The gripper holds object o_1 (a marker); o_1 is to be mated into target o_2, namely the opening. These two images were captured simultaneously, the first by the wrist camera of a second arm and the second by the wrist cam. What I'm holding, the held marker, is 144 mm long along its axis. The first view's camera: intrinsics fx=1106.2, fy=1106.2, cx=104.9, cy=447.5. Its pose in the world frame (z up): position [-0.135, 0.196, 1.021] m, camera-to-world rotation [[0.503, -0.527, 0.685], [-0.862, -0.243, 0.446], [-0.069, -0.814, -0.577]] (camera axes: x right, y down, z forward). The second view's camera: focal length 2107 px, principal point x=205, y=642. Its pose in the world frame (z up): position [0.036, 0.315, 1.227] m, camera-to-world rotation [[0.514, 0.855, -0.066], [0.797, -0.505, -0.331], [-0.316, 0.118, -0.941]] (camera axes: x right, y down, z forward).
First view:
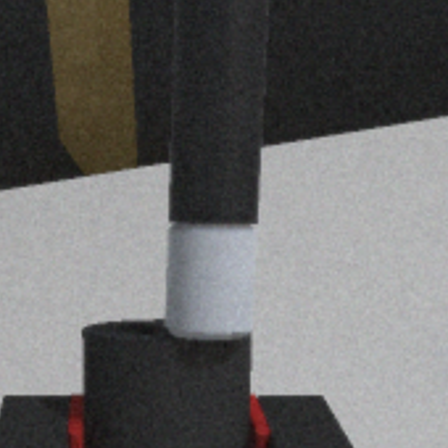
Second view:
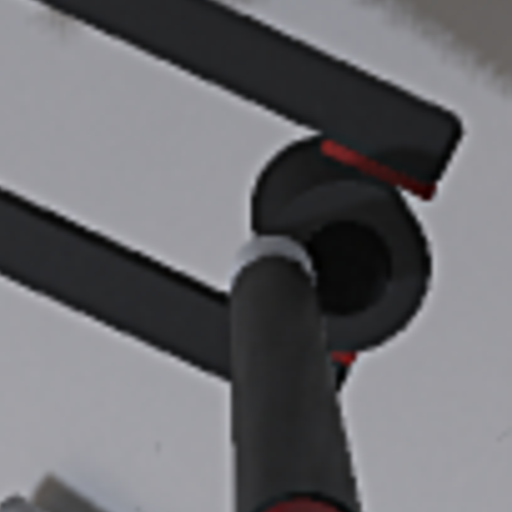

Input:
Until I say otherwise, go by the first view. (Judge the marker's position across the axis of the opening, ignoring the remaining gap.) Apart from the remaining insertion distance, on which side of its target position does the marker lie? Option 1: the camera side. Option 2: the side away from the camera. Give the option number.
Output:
1
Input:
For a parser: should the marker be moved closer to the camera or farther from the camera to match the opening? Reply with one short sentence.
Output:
It should be moved farther from the camera.
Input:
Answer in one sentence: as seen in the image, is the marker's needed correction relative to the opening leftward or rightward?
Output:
Its needed correction is leftward.
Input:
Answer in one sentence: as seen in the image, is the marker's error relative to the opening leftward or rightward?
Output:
Its error is rightward.
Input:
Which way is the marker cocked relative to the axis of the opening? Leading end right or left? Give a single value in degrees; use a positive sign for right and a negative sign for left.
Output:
-1
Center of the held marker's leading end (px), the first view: x=208, y=335
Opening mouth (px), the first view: x=166, y=328
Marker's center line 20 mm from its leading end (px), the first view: x=214, y=177
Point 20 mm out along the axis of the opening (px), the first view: x=168, y=180
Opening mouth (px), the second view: x=344, y=269
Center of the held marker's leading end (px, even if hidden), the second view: x=270, y=275
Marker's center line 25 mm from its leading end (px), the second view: x=275, y=316
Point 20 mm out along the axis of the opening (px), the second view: x=355, y=297
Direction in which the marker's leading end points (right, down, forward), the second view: [0.01, -0.36, 0.93]
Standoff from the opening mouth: 0.2 mm
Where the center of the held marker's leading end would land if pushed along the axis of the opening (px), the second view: x=270, y=275
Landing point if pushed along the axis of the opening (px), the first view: x=208, y=336
